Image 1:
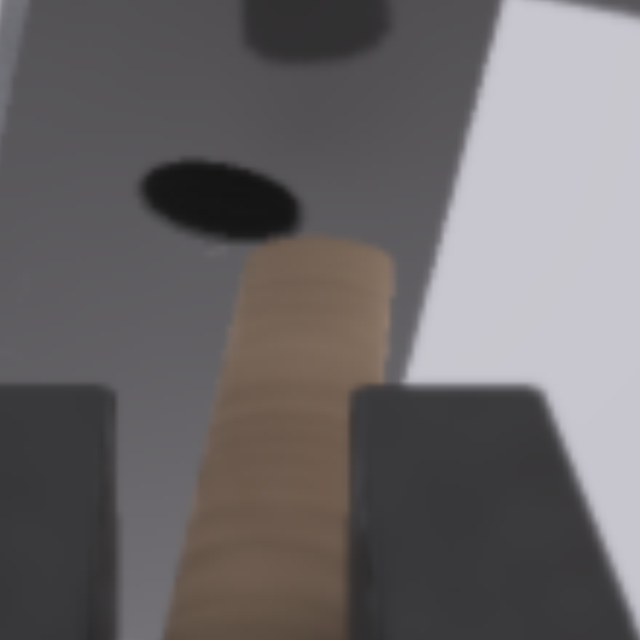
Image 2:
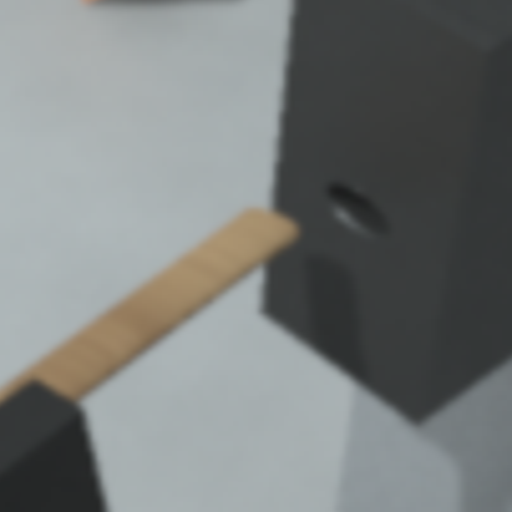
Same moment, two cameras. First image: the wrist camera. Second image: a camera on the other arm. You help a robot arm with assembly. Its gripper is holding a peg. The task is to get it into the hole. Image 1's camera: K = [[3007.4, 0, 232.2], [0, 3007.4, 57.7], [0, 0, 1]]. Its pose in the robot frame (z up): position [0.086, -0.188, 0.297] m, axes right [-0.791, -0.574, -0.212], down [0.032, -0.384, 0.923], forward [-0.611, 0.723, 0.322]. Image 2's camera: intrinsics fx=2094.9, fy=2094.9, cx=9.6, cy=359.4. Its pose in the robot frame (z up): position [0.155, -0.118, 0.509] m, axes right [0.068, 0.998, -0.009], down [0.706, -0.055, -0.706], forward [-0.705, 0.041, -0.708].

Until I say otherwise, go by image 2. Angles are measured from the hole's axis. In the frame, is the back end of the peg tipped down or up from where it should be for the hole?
down
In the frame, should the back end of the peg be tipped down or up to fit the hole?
up
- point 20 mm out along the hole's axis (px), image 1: (214, 352)
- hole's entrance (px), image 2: (357, 211)
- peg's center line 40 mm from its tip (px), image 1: (262, 623)
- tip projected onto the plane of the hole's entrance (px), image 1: (318, 209)
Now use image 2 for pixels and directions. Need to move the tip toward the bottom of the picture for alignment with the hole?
yes
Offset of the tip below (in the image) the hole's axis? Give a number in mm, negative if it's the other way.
-3.9
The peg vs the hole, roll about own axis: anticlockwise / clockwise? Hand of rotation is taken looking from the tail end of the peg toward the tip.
anticlockwise
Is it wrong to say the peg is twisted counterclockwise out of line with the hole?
No
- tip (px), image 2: (275, 221)
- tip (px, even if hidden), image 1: (320, 260)
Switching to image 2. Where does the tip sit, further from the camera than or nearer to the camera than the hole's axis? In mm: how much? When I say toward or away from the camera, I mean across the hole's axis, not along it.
further, 3.8 mm
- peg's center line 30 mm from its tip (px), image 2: (86, 360)
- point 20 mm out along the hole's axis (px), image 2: (227, 293)
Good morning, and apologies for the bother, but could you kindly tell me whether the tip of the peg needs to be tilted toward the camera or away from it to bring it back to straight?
Toward
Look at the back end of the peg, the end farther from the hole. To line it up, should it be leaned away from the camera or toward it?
Away
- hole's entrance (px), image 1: (221, 201)
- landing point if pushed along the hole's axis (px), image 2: (321, 192)
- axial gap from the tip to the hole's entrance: 7.3 mm
